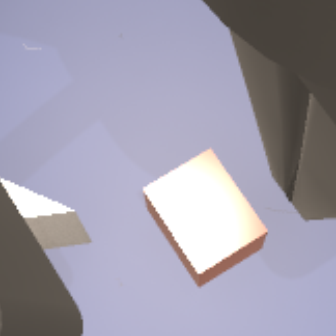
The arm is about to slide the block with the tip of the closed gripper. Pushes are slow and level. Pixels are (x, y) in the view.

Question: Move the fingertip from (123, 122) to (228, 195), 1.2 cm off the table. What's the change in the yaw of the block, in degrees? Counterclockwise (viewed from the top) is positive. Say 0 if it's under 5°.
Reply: -33
